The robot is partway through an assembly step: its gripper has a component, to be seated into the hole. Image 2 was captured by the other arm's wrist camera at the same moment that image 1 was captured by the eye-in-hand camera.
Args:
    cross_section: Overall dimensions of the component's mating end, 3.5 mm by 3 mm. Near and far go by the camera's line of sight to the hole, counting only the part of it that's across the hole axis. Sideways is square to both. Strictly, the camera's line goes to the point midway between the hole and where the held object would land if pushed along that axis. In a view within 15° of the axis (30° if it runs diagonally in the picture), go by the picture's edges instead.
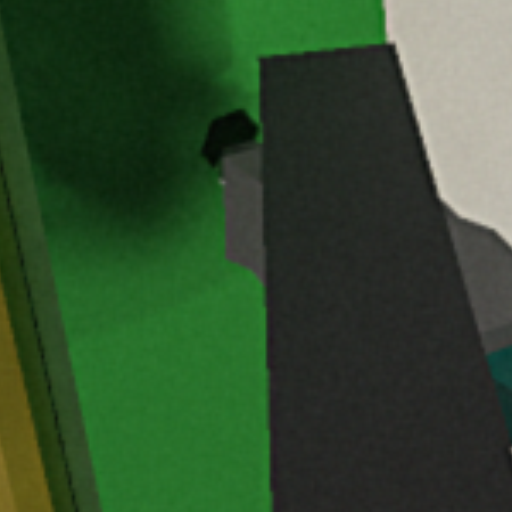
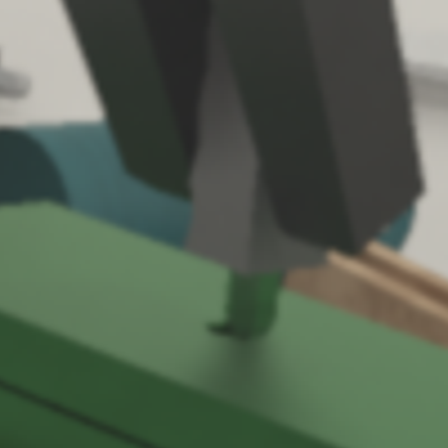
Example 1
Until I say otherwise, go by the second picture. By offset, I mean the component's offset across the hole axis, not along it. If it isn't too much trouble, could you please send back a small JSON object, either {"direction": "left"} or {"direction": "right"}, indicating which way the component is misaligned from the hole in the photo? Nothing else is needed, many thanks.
{"direction": "right"}
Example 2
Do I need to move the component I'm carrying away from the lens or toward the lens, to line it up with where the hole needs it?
I need to move it away from the lens.
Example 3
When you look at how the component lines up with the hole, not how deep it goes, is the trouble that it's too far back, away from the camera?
No
